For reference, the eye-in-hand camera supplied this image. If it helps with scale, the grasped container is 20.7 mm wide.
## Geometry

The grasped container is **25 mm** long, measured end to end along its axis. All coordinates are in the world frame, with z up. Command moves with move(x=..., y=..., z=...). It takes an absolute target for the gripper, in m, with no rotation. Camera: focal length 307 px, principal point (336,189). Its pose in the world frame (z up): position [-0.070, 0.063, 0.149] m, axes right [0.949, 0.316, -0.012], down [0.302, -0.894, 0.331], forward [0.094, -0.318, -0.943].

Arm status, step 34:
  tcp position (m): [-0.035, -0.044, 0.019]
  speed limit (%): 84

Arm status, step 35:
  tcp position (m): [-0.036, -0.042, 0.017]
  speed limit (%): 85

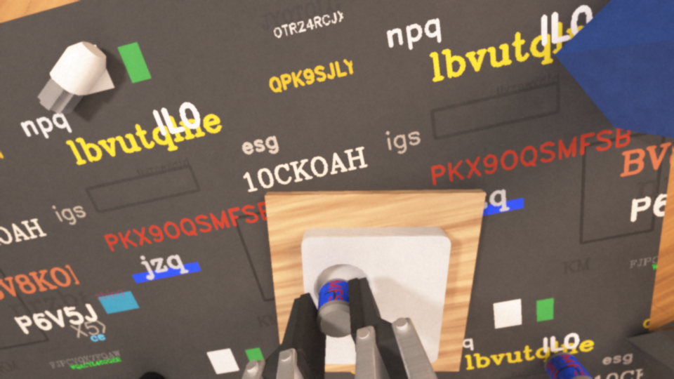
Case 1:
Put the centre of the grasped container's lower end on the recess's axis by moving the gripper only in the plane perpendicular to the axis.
move(x=-0.033, y=-0.041, z=0.017)

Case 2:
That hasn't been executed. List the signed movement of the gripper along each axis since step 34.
[-0.001, 0.002, -0.002]

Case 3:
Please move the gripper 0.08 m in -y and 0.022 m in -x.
move(x=-0.058, y=-0.122, z=0.017)

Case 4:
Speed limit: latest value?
85%
